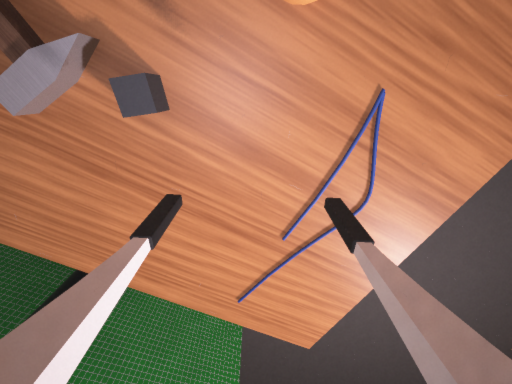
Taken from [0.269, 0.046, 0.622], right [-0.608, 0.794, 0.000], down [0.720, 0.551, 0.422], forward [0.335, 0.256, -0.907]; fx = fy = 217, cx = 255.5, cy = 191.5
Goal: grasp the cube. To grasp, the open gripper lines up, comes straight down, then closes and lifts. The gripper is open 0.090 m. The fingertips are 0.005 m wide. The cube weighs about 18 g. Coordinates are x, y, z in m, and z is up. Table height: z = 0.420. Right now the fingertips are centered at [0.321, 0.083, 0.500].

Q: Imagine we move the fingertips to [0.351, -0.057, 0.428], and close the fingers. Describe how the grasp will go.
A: A finger hits the cube on the way in.

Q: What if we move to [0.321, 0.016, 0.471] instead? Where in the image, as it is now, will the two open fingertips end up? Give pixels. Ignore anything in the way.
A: [108, 126] and [241, 129]

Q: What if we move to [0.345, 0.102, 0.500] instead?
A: [189, 239] and [318, 242]

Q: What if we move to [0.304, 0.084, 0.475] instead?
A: [206, 168] and [332, 171]

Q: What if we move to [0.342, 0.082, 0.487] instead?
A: [171, 212] and [297, 215]

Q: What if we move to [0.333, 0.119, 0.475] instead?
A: [223, 220] and [336, 223]

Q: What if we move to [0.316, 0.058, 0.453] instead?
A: [175, 151] and [289, 154]

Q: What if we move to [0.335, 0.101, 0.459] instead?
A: [207, 202] and [313, 204]
